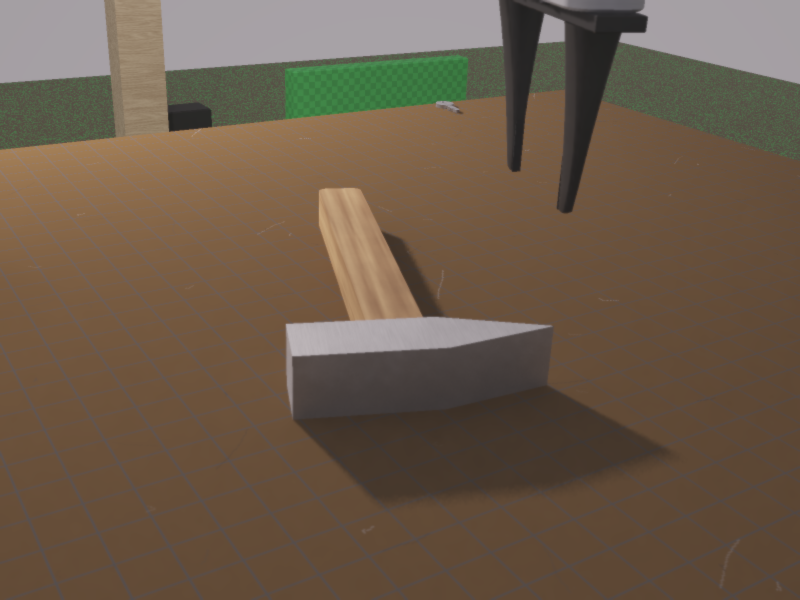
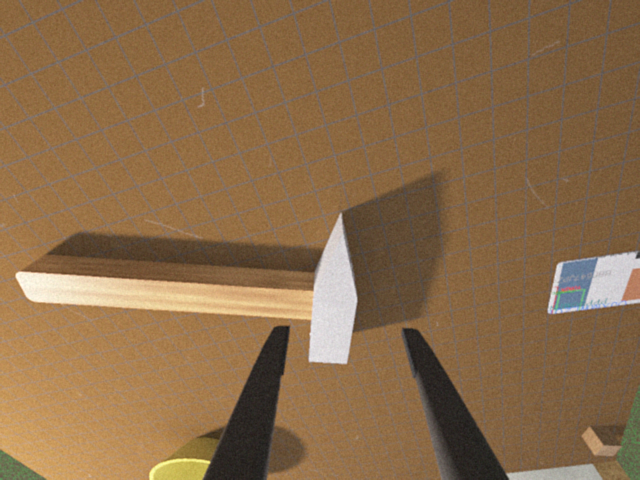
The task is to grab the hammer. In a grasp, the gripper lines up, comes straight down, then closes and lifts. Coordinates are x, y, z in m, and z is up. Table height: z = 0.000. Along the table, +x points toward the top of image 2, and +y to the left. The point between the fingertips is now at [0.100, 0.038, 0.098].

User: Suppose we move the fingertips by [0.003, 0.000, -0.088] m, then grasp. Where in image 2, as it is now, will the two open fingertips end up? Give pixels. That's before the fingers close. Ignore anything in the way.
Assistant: [303, 232] and [376, 233]

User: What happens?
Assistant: It swings in the fingers, since they grip too far from its center of mass.

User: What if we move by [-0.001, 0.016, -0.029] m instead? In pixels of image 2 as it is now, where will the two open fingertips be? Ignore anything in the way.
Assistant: [266, 290] and [361, 292]

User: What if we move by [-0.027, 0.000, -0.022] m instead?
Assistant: [296, 333] and [387, 335]
